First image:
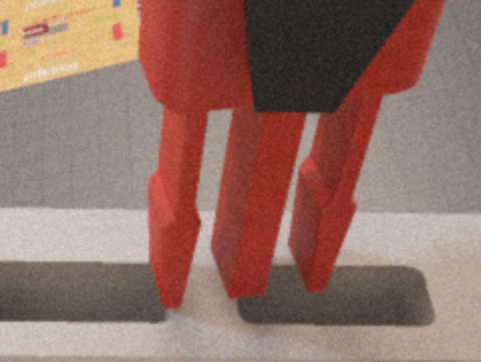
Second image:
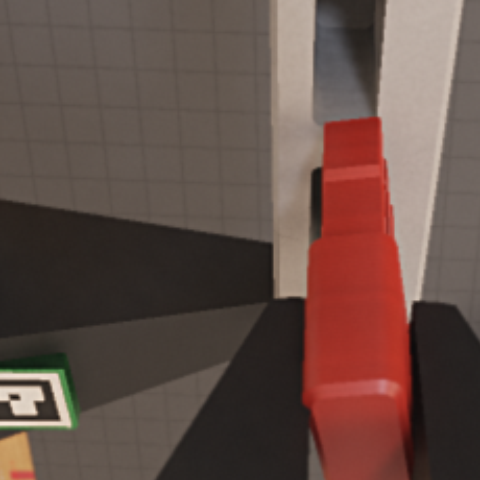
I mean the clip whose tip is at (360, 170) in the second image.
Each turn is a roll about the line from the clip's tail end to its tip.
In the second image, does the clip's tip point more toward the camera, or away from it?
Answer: away

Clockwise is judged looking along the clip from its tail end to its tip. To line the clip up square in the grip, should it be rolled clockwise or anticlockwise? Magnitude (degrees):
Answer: clockwise, 10.3 degrees

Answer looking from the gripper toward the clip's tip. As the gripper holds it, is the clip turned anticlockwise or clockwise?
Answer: anticlockwise

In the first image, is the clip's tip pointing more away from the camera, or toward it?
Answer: away

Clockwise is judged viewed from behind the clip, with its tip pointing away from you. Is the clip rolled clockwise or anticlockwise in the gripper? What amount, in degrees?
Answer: anticlockwise, 10.3 degrees

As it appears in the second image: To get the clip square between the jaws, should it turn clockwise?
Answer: yes
